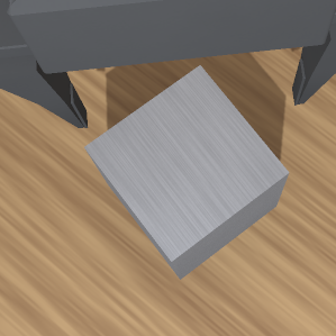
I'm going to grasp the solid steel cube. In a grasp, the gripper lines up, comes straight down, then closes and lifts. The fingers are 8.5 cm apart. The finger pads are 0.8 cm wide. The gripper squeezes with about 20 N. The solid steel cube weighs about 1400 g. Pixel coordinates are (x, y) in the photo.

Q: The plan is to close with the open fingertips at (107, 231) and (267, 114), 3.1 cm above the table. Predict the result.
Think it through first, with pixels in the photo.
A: Way in: clear.
The fingers overlap it by 2.6 cm from their tips.
Width at the pads: 5.6 cm
Once gripped, the pads press on it head-on.
Weight: about 1400 g
Center of mass: (189, 179), 0.3 cm horizontally from the middle of where it's gripped
The pads can hold that.
Answer: It's held firmly, and lifts cleanly.
